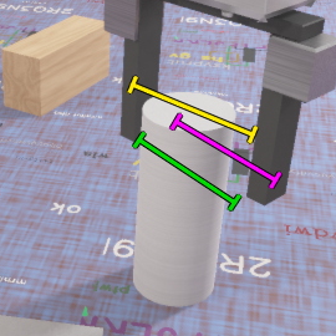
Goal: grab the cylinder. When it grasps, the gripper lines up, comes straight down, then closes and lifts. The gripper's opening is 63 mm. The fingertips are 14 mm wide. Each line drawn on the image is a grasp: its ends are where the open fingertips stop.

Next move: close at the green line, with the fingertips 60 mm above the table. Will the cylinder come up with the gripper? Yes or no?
Yes
